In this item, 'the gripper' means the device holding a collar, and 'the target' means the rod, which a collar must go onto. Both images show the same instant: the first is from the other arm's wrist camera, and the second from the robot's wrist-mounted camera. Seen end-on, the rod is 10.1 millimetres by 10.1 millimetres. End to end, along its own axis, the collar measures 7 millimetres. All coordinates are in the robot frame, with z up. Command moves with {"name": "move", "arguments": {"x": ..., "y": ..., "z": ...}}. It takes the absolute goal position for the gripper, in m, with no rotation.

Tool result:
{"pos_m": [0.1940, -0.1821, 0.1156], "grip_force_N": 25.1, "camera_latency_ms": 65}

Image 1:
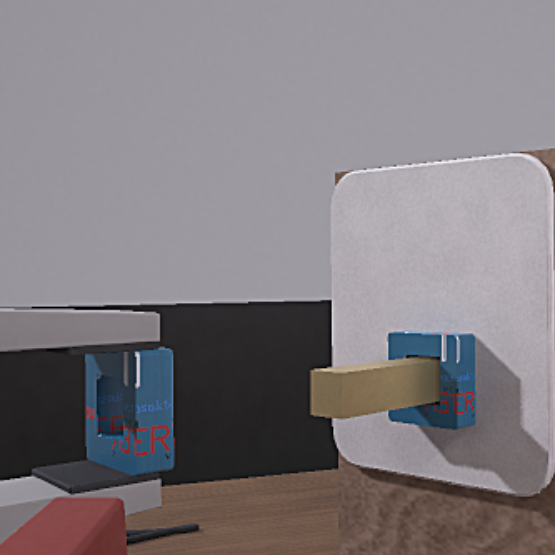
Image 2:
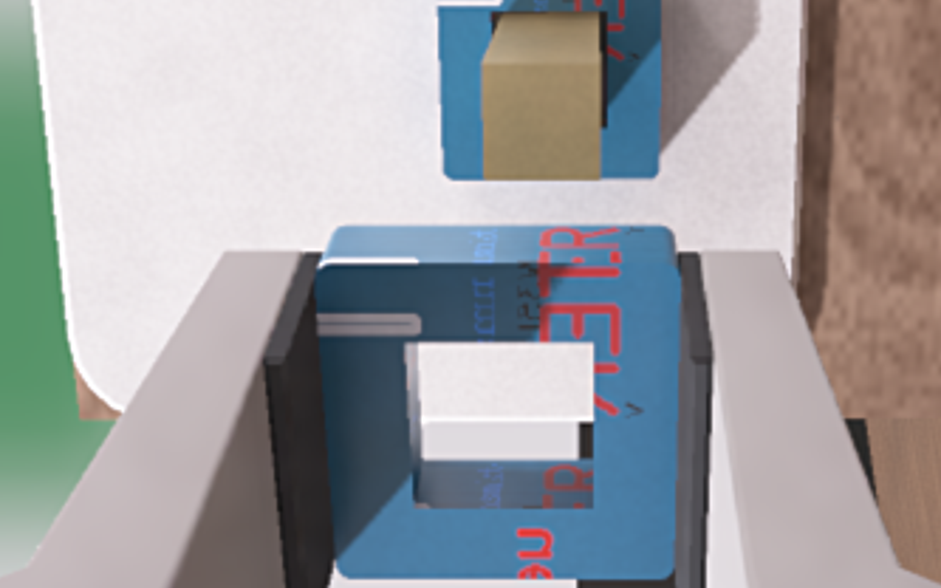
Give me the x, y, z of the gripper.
[0.1940, -0.1821, 0.1156]
